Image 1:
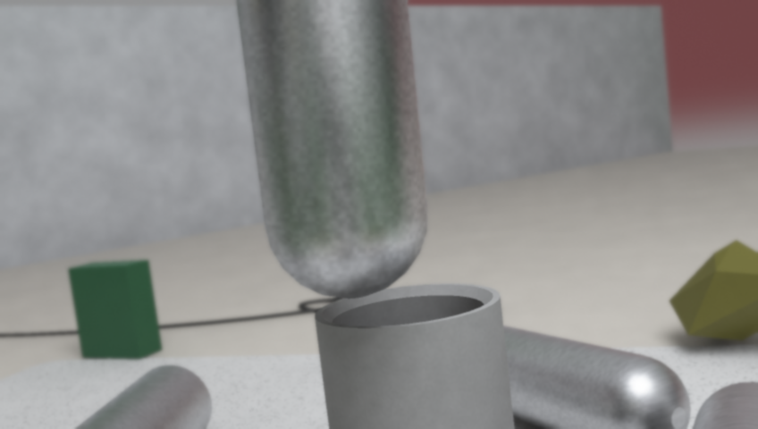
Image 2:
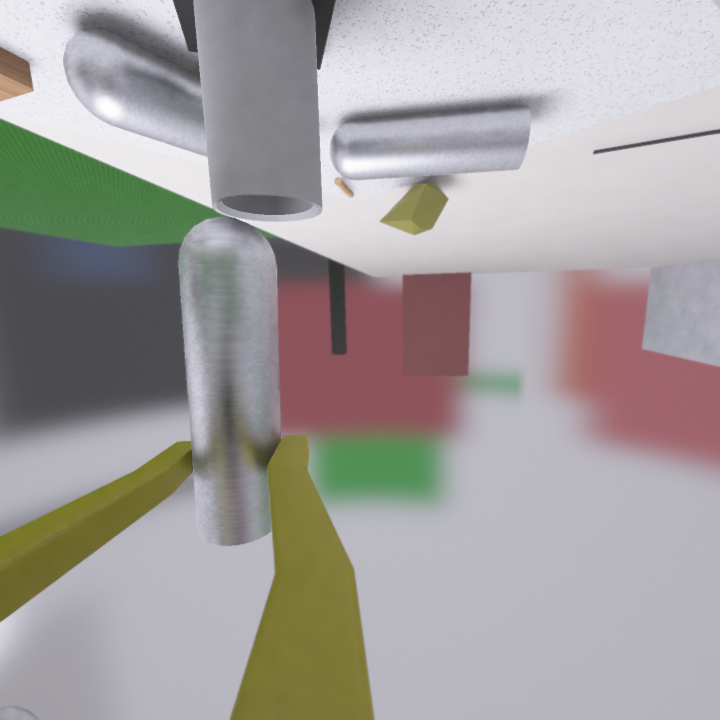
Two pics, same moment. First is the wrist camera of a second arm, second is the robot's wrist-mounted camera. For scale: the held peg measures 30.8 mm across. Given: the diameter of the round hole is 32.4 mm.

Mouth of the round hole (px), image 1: [406, 303]
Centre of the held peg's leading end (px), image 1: [355, 294]
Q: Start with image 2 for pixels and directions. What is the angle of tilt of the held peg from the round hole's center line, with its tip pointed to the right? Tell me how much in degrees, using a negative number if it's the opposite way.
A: 2
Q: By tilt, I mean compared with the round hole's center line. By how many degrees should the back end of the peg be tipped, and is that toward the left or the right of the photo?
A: 2°, toward the right.
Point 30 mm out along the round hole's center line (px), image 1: [390, 162]
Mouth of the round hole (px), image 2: [269, 210]
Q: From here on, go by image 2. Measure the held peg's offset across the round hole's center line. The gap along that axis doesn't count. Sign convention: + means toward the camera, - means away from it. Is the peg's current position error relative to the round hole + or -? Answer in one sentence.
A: The error is +.
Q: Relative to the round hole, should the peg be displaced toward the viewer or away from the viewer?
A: Away from the viewer
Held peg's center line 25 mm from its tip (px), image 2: [231, 296]
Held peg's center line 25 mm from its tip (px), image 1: [340, 164]
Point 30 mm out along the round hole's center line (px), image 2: [274, 292]
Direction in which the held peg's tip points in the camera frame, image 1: [0.10, 0.99, 0.14]
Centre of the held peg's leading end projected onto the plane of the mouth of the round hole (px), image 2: [225, 198]
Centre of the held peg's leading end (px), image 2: [227, 218]
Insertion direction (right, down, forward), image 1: [0.12, 0.99, 0.10]
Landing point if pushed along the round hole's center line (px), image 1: [359, 326]
